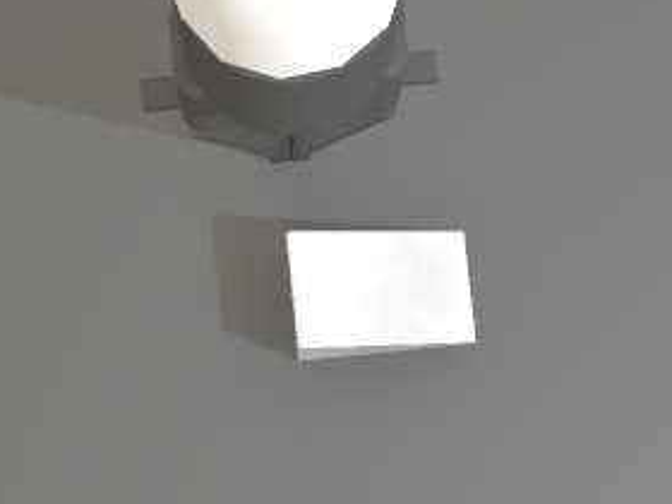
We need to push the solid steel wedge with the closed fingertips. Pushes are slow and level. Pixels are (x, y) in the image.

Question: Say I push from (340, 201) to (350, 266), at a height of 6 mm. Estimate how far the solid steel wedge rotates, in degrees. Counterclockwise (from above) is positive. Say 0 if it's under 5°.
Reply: 0
